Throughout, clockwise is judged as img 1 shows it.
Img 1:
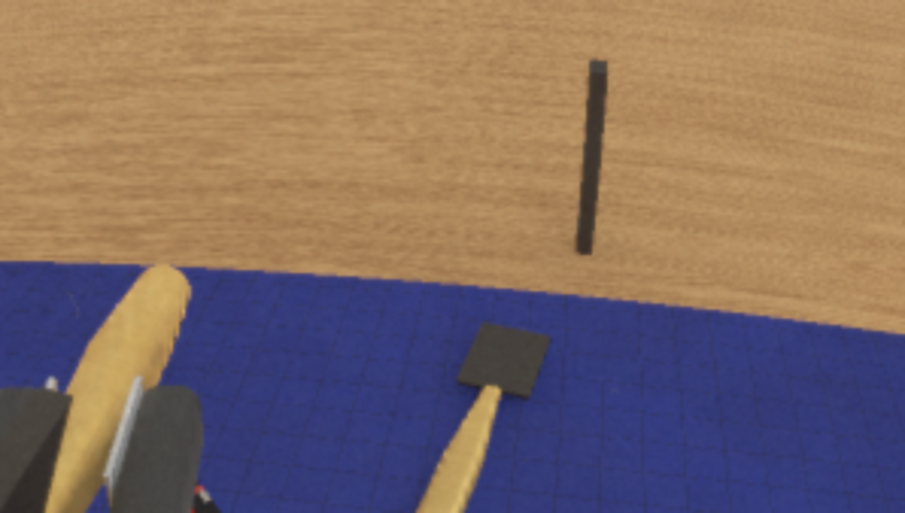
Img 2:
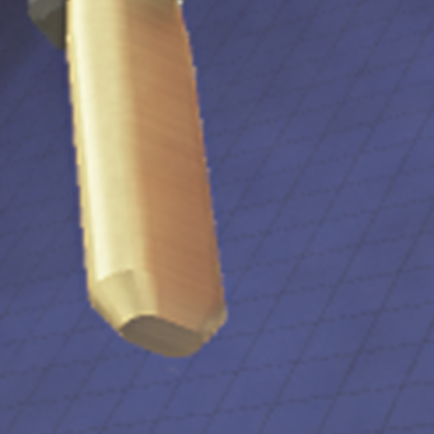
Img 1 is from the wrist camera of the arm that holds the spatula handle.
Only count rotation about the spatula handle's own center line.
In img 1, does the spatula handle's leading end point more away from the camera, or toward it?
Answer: Away
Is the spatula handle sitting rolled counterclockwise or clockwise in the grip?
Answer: Clockwise
